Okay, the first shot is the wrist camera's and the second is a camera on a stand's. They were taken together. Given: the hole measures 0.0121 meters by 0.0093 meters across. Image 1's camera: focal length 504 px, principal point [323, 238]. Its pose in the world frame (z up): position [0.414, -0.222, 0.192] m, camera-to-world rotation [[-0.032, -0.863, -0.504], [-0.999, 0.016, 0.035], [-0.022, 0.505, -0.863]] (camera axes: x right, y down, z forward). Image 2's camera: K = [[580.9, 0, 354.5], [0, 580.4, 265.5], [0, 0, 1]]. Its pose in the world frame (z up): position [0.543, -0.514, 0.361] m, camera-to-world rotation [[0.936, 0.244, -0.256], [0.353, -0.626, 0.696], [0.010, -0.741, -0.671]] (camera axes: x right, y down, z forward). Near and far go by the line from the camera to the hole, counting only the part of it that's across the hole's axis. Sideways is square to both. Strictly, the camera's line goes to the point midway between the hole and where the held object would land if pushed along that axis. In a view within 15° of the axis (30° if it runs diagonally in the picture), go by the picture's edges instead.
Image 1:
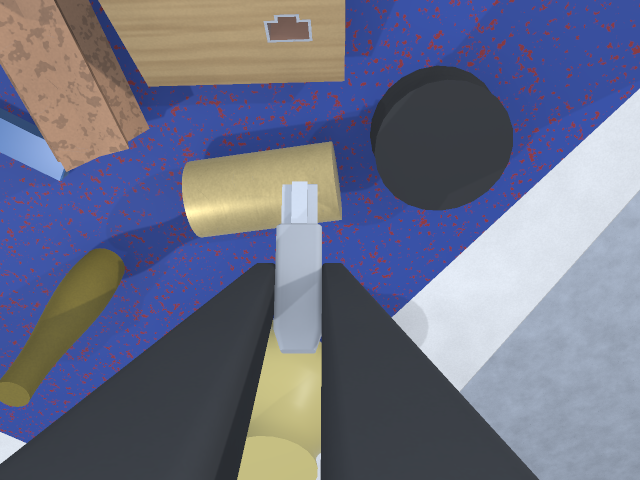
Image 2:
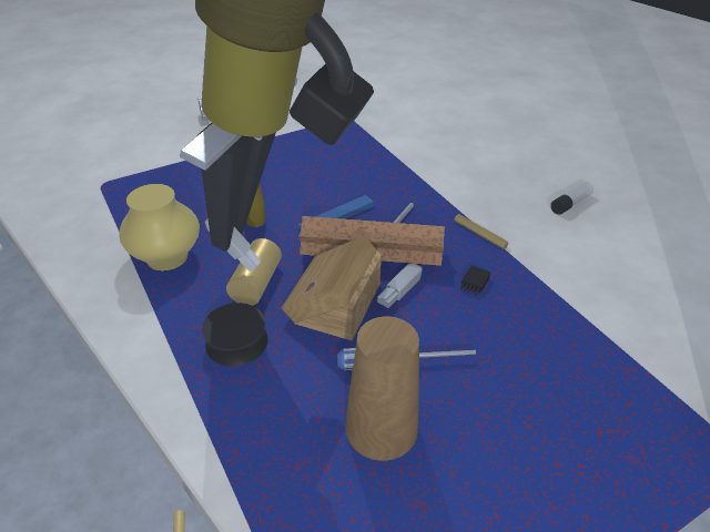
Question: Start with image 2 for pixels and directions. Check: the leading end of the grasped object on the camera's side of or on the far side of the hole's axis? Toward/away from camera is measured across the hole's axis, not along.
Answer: far side
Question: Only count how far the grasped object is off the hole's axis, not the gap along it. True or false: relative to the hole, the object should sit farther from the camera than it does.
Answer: False
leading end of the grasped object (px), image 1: [300, 188]
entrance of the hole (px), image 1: [288, 31]
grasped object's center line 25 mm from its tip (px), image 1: [299, 259]
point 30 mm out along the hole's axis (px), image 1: [286, 116]
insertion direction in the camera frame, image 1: [0.00, -0.94, 0.34]
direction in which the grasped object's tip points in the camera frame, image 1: [0.00, -0.94, 0.34]
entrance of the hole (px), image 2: [309, 286]
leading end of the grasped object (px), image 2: [255, 266]
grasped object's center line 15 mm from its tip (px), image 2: [243, 252]
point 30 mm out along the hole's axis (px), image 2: [286, 260]
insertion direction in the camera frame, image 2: [0.59, 0.73, 0.35]
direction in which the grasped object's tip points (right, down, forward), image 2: [0.59, 0.73, 0.35]
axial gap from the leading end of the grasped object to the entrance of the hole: 37 mm
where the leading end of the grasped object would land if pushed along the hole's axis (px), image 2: [283, 297]
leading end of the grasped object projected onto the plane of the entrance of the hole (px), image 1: [301, 95]
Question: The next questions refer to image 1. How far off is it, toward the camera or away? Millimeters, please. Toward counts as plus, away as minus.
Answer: -31 mm
